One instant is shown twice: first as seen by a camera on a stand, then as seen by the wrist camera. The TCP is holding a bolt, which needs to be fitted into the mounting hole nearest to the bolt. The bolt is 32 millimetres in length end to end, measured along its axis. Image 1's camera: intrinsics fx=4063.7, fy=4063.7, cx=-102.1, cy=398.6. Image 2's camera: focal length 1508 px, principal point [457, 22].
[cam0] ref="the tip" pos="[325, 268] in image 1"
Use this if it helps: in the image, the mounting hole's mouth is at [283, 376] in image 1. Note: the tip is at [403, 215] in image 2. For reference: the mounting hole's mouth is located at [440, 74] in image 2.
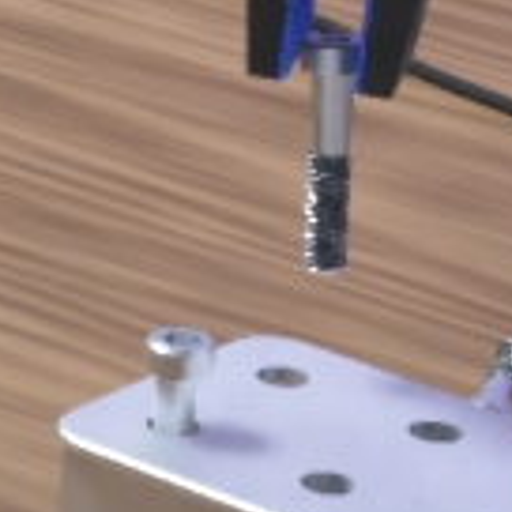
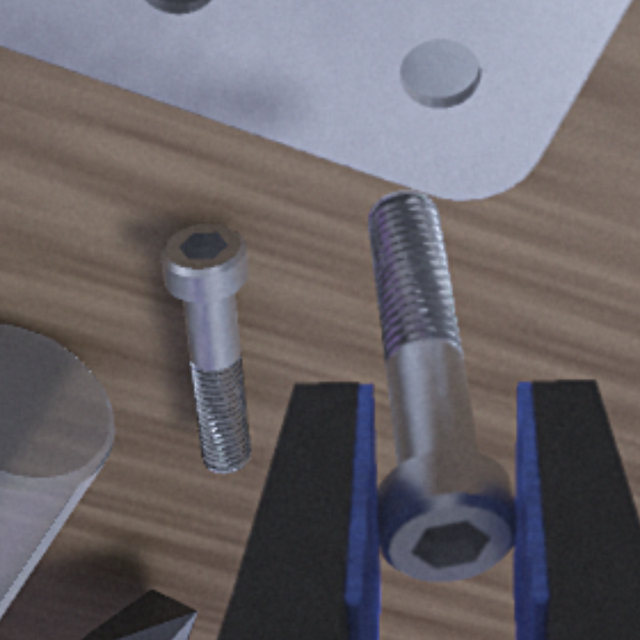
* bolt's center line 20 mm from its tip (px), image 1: [331, 123]
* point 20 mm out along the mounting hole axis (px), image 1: [297, 240]
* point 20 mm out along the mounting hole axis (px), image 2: [448, 207]
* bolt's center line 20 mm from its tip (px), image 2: [430, 405]
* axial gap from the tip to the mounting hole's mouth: 15.1 mm
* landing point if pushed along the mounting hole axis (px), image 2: [401, 115]
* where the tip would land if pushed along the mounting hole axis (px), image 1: [314, 369]

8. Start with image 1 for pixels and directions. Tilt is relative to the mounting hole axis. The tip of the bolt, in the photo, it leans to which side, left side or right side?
right

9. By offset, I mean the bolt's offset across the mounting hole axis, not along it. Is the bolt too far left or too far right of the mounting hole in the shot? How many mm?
Right, 4.2 mm

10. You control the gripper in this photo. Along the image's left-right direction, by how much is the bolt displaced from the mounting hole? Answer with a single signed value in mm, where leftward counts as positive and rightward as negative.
-4.2 mm

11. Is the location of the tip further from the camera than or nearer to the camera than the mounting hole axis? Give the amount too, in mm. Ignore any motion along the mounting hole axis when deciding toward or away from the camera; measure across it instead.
3.7 mm further

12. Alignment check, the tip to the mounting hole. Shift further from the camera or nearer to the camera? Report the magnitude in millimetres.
3.7 mm nearer

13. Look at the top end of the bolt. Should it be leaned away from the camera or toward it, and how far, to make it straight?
Toward the camera, 7 degrees
